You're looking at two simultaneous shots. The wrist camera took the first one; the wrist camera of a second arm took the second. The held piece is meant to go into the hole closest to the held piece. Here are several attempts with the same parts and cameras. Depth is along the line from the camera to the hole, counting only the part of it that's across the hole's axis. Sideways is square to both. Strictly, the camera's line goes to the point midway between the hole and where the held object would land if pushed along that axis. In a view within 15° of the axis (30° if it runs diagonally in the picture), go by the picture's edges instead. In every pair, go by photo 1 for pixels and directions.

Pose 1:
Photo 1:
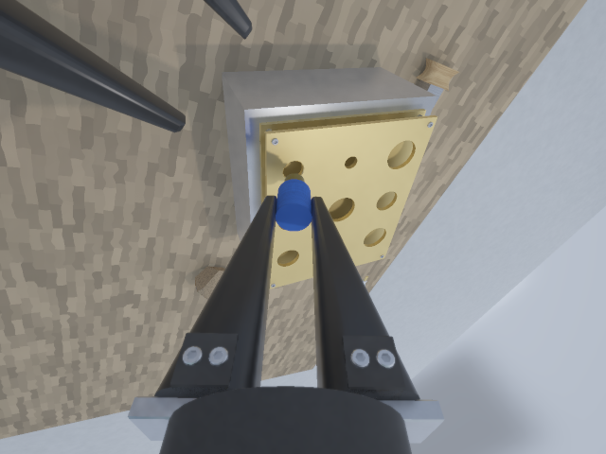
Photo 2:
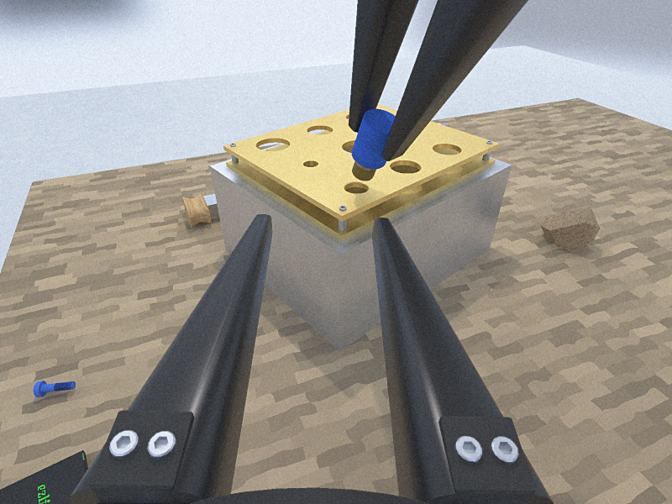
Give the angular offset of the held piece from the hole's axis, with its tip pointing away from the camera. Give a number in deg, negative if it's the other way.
11.2

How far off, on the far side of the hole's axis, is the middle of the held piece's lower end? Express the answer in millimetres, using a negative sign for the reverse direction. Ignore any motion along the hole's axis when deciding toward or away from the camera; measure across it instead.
0
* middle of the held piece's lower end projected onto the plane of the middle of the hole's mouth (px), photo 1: (289, 173)

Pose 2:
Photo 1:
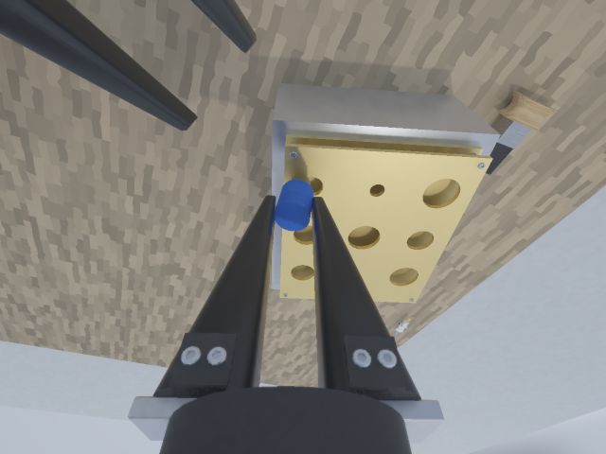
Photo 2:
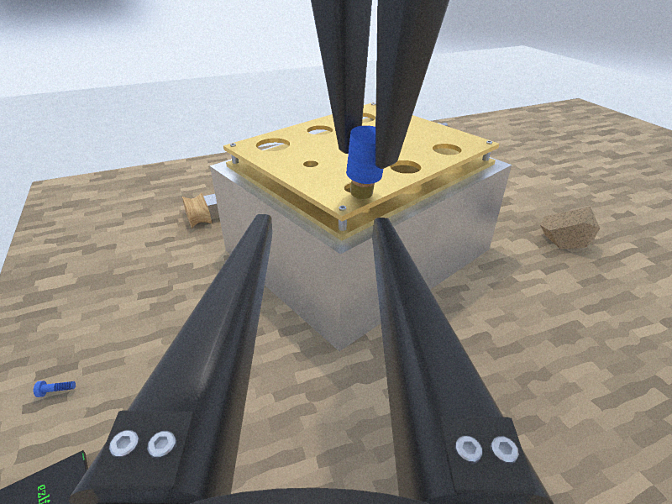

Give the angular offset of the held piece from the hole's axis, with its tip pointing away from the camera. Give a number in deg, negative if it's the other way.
0.9

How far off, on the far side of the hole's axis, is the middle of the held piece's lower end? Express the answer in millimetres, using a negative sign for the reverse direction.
-5
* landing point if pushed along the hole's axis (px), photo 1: (300, 181)

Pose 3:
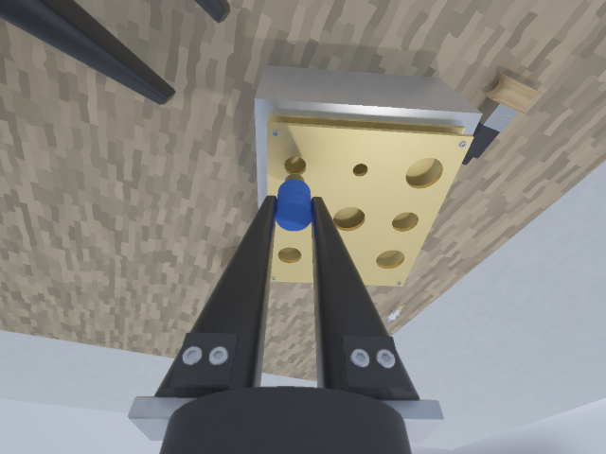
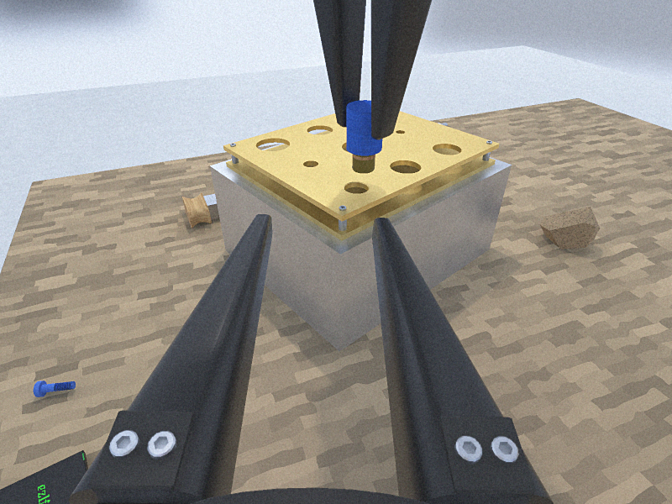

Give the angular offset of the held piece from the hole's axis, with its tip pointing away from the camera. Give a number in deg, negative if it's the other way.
0.9

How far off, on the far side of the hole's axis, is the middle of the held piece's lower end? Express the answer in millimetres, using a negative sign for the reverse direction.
5
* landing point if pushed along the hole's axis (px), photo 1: (294, 173)

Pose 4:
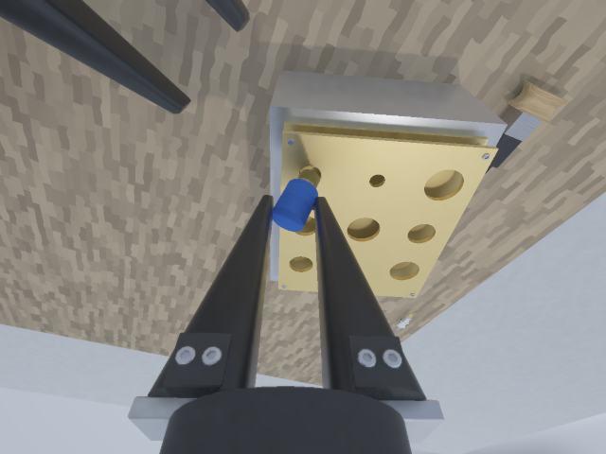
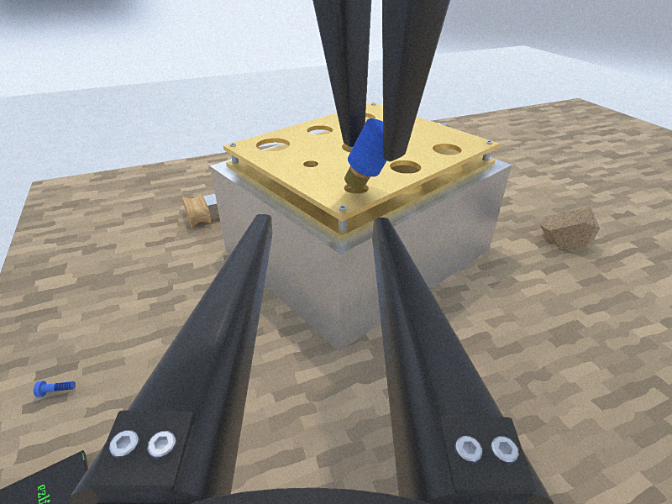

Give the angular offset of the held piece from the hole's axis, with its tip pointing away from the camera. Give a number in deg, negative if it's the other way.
-12.8

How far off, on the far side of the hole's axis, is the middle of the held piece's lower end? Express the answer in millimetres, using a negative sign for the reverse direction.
-2
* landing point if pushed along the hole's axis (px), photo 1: (310, 173)
